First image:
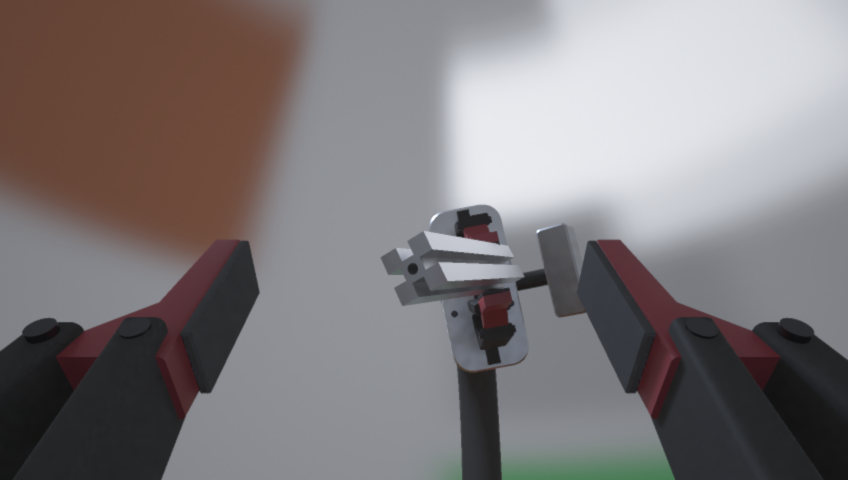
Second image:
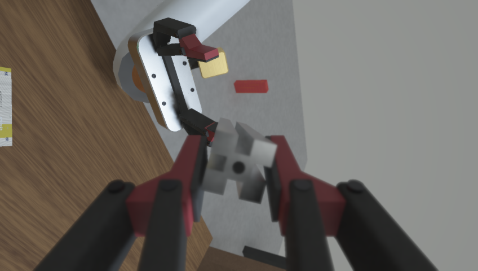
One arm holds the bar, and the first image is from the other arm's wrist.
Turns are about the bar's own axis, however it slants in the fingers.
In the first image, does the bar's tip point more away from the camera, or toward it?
toward

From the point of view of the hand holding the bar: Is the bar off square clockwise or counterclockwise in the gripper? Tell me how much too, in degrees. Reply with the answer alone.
14.5 deg clockwise
